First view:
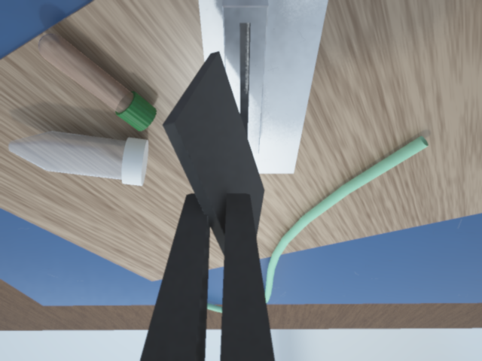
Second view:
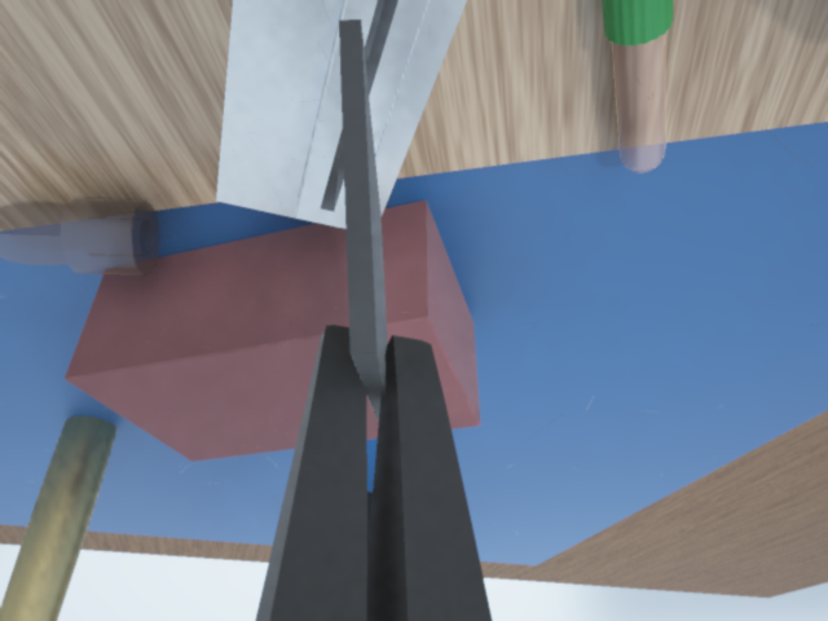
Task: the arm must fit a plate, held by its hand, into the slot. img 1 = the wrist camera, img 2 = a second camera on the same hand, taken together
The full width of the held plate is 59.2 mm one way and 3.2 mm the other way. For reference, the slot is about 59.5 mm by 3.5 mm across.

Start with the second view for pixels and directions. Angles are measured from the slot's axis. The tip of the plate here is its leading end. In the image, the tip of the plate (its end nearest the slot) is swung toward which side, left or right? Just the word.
left

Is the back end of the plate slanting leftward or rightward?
It slants rightward.

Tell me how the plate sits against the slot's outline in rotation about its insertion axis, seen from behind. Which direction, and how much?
Counterclockwise, 18 degrees

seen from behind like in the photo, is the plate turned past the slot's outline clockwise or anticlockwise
anticlockwise

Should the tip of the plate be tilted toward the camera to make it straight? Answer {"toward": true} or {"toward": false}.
{"toward": false}

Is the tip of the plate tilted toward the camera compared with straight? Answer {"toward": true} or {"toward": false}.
{"toward": true}

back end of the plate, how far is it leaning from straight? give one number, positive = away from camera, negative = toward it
+18°

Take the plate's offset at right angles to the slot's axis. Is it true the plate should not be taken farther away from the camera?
No

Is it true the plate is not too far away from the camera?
Yes

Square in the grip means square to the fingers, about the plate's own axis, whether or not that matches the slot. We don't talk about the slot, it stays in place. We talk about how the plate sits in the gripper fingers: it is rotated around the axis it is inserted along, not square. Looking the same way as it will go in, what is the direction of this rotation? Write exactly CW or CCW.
CCW

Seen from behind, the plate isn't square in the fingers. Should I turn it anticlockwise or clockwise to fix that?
clockwise

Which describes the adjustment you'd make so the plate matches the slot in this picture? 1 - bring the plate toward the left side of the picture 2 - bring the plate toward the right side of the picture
1

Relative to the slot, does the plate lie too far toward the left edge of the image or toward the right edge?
It lies too far toward the right edge.

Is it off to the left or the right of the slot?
right
